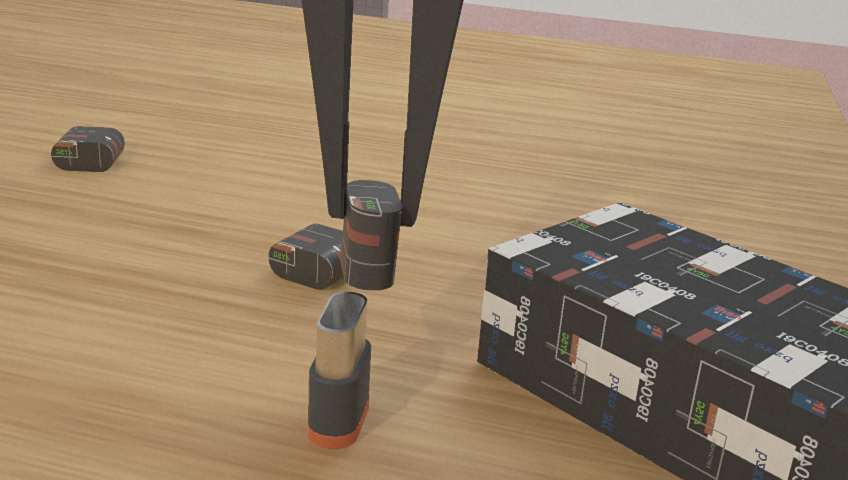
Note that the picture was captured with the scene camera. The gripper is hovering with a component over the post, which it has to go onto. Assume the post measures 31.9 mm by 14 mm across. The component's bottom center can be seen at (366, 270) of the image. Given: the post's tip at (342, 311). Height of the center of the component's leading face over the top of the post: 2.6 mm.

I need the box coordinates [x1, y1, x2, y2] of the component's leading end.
[340, 252, 393, 290]
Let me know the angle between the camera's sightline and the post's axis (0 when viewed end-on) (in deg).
62°
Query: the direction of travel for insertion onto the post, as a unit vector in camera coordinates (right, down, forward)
[-0.06, 0.91, 0.40]
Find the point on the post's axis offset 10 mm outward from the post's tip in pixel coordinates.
(343, 286)
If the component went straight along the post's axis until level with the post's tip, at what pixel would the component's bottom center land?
(366, 276)
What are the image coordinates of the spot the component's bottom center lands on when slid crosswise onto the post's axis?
(342, 304)
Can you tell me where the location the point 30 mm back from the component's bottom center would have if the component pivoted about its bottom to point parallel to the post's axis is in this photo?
(369, 199)
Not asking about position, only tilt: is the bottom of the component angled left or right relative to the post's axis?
Left
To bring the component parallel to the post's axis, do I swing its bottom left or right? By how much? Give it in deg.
Right, 3°
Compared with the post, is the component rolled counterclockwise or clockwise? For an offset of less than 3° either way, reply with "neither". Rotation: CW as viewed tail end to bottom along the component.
Counterclockwise
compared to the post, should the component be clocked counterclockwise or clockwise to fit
clockwise
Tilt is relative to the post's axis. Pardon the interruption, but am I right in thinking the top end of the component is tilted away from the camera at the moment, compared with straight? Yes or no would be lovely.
Yes
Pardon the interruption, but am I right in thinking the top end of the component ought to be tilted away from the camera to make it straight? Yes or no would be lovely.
No
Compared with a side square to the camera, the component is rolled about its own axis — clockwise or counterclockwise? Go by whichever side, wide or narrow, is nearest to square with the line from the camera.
Counterclockwise
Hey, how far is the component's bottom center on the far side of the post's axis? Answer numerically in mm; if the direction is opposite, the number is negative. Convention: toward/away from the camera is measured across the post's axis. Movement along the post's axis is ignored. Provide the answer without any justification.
28.9
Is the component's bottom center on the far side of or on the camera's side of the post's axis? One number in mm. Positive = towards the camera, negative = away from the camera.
-28.9
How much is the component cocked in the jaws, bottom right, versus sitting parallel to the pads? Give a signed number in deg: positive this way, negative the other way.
-2
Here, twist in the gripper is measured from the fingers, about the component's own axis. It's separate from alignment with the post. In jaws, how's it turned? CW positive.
-18°
